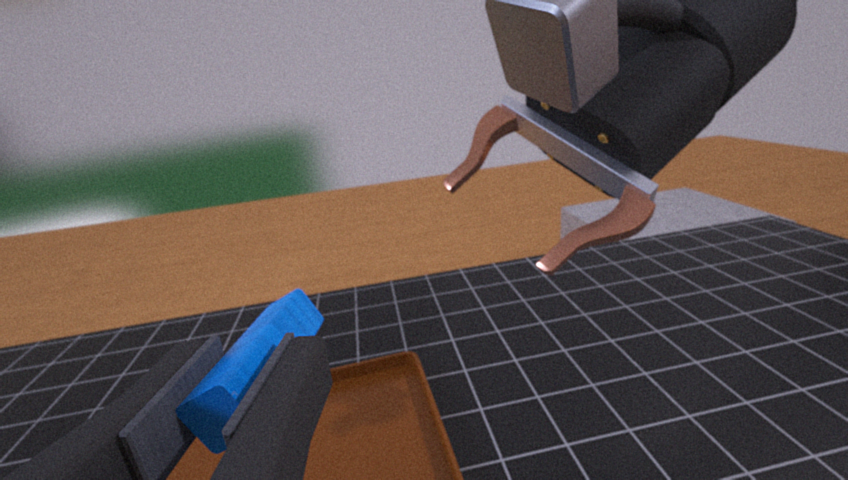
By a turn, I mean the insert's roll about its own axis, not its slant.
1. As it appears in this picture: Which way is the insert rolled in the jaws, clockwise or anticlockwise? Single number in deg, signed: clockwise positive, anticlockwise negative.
-28

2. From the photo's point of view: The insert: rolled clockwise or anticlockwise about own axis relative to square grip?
anticlockwise
